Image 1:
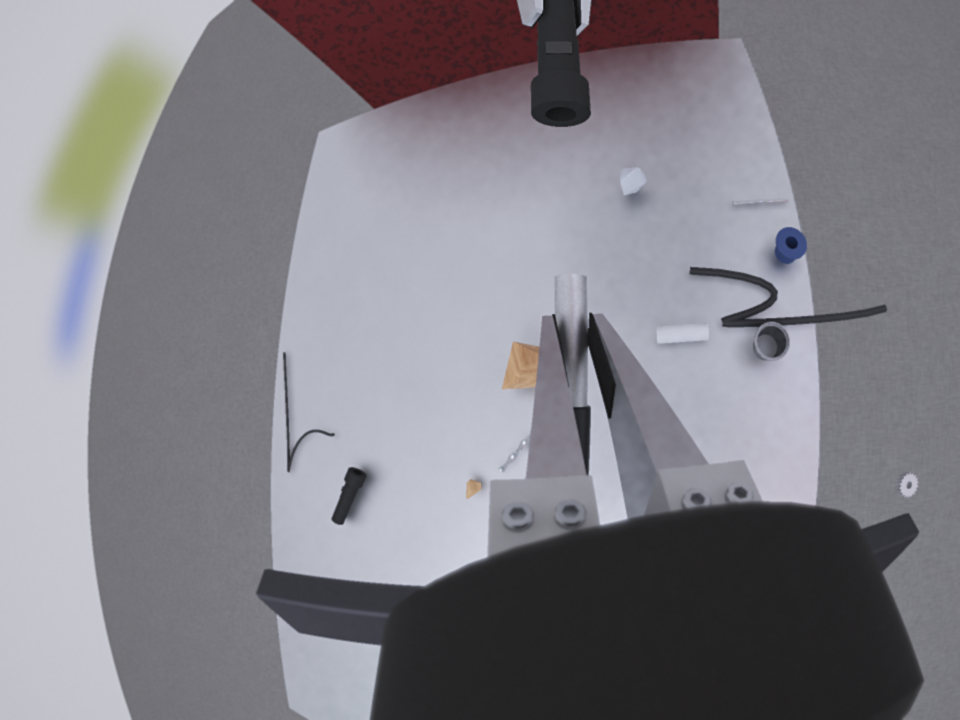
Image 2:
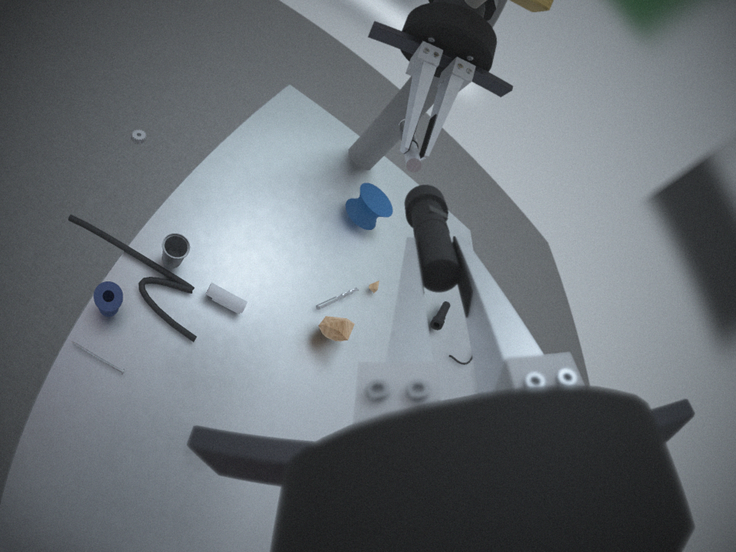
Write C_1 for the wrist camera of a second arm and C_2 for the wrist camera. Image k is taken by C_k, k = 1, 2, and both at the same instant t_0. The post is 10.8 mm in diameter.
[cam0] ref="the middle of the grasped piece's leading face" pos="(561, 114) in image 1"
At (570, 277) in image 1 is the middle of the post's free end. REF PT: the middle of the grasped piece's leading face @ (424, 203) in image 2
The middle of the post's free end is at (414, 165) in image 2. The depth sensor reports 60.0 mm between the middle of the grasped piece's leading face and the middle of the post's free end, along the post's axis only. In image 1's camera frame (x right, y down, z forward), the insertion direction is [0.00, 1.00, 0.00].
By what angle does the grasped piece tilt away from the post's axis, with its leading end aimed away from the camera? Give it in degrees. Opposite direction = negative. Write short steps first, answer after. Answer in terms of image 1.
Leading end at (561, 114)
50 mm back along its center line: (556, 14)
If it were straight, that would be at (552, 18)
The difference has a component of 4.0 px towards the camera
At about 1.59 px/mm, that's 4.0 / 1.59 = 2.5 mm
Its rear end leans asin(2.5 / 50) = 3° that way, so its leading end points away from the camera
So: 3
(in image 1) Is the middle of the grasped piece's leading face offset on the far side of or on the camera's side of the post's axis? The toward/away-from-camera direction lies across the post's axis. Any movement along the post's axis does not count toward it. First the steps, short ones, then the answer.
Image 1: leading end at (561, 114), post at (570, 277)
Image 2: leading end at (424, 203), post at (414, 165)
Let g be the gap along the axis, d the offset away from image 1's camera, and s the offset to the right in image 1
s ≈ -0.7 mm
In image 1 it looks 59.4 mm out along the axis: 0.98 g - 0.18 d = 59.4
In image 2 it looks 20.7 mm out along the axis: 0.36 g + 0.7 d - 0.62 s = 20.7
Solving: g = 60.2 mm, d = -2.0 mm
So: camera's side
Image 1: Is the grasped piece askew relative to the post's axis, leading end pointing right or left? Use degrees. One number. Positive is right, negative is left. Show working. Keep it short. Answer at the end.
Leading end at (561, 114)
50 mm back along its center line: (556, 14)
If it were straight, that would be at (552, 18)
The difference has a component of 3.7 px right
At about 2.49 px/mm, that's 3.7 / 2.49 = 1.5 mm
Its rear end leans asin(1.5 / 50) = 2° that way, so its leading end points left
So: -2
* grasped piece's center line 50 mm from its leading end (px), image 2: (436, 254)
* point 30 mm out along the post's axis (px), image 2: (417, 182)
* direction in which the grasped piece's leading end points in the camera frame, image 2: [0.04, -0.59, 0.81]
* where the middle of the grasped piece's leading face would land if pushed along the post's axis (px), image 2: (416, 163)
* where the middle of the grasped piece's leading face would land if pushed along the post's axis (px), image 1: (568, 276)
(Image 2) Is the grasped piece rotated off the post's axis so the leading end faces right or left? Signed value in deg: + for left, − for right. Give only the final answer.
1
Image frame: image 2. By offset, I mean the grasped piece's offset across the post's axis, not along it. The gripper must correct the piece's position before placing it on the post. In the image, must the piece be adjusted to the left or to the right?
To the left
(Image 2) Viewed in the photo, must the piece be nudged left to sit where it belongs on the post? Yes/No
Yes
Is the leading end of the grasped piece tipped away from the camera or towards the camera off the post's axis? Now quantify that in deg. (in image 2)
away, 3 degrees
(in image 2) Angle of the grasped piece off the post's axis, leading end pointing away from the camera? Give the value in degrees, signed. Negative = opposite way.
3
